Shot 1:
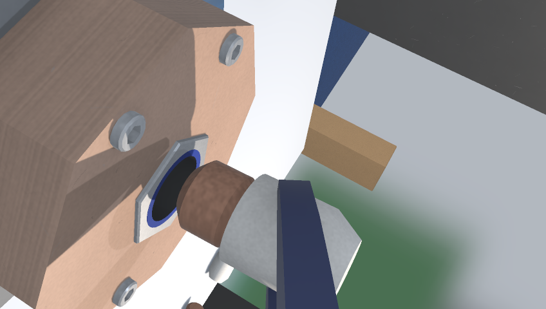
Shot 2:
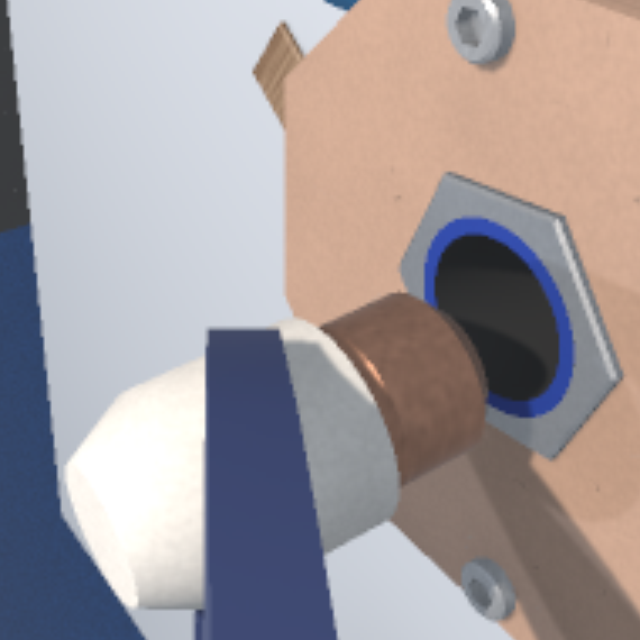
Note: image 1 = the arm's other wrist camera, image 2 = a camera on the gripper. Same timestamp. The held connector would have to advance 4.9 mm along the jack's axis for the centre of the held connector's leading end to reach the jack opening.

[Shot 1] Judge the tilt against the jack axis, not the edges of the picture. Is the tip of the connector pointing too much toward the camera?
No

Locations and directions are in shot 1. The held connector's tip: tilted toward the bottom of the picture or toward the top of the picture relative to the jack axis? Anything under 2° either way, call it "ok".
down

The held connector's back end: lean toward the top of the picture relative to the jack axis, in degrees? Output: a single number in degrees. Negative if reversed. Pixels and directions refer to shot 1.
3

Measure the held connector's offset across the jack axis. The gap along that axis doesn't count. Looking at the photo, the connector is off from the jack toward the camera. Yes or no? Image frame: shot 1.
Yes

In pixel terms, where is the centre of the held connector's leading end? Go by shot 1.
(192,189)

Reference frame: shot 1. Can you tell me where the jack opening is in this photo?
(174,188)

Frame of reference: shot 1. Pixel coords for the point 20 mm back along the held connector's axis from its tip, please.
(269,230)

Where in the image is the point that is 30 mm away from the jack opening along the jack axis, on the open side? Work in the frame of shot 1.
(286,253)

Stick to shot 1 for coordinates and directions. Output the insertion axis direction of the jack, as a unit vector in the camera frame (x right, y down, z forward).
[-0.86, -0.47, 0.20]

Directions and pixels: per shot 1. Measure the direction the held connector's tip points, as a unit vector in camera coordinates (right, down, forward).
[-0.87, -0.41, 0.27]

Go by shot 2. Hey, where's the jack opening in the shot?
(493,318)

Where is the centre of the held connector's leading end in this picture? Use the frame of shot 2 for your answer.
(446,362)

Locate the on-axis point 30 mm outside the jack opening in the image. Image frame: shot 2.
(235,428)

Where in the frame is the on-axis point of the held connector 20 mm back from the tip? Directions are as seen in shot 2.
(276,447)

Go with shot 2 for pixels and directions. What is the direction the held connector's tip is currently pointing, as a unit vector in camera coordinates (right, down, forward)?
[0.86, -0.36, 0.36]

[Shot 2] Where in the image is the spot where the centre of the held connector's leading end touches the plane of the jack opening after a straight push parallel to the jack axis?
(484,346)

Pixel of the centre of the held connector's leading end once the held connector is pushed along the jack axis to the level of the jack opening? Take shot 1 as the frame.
(174,179)

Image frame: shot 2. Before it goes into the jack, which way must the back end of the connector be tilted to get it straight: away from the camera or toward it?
The back end must be tilted 4° toward the camera.

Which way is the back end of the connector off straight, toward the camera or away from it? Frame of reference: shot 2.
Away from the camera, by 4°.
